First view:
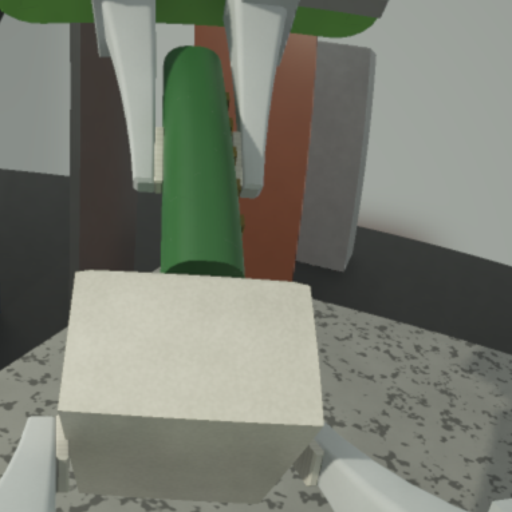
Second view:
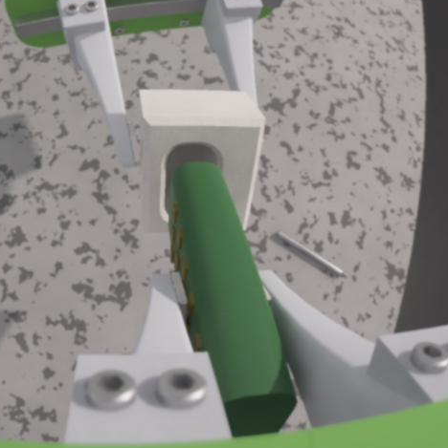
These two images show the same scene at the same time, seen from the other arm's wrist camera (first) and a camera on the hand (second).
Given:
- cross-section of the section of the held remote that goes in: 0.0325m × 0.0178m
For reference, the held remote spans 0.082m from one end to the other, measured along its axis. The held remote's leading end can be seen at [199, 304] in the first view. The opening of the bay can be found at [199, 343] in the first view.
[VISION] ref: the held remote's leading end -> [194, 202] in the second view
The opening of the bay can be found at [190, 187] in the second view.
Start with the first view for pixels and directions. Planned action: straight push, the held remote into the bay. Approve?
Yes. It's lined up and straight, so slide it straight in.
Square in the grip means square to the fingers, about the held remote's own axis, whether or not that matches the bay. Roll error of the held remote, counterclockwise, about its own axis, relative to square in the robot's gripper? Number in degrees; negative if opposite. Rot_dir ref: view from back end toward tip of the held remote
0
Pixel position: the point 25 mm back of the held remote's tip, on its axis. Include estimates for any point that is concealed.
[197, 221]
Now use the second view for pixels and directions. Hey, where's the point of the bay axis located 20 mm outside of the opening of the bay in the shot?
[199, 220]
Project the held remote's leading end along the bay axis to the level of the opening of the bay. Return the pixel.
[190, 187]
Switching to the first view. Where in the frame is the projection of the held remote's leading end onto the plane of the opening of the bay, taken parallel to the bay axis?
[199, 343]
